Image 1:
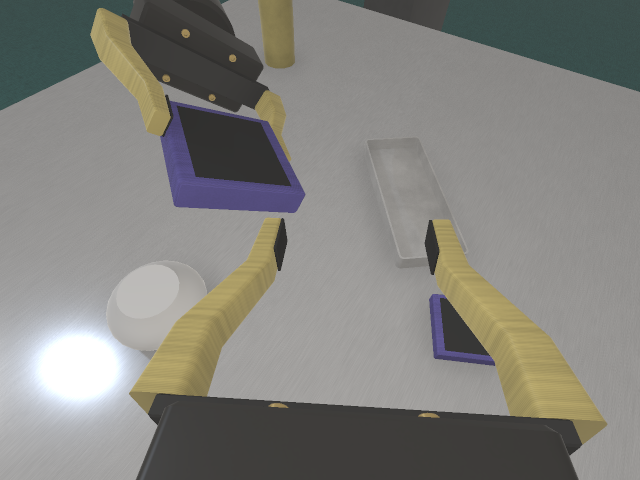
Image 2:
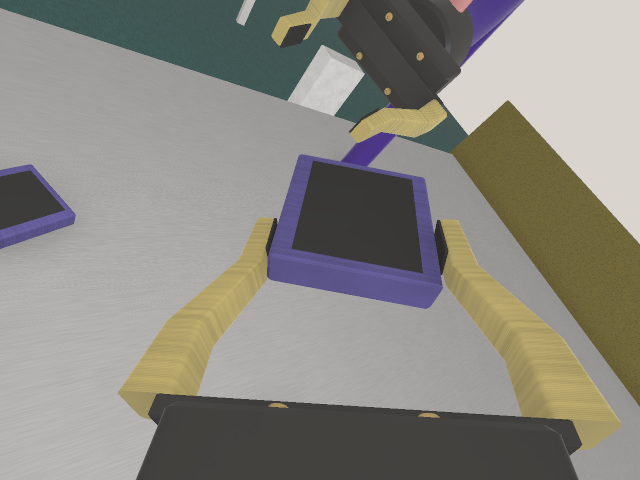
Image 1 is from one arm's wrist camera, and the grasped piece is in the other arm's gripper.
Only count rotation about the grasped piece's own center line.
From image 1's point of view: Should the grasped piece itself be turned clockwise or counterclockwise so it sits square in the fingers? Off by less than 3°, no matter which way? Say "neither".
clockwise
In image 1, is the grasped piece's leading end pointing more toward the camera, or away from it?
toward
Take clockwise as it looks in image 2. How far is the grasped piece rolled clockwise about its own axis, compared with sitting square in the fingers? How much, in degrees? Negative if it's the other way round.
12
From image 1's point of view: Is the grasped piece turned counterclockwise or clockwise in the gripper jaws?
counterclockwise
